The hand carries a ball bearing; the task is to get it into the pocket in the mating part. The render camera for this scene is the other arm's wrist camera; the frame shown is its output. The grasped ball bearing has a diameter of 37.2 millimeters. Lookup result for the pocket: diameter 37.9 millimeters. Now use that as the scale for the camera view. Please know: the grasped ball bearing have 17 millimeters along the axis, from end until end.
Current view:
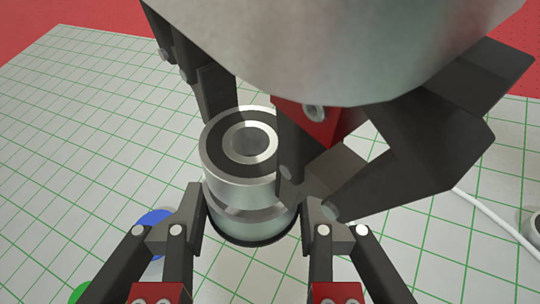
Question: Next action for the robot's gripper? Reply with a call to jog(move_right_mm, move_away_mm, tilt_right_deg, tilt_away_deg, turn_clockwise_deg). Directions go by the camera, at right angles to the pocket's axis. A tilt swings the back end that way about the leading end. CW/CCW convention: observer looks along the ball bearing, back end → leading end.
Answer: jog(0.0, 0.0, 0, 0, 0)
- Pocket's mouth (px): (252, 176)
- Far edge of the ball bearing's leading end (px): (249, 133)
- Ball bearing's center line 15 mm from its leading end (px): (250, 145)
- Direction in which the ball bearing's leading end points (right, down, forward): [-0.02, 0.61, 0.79]
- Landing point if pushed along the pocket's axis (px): (252, 176)
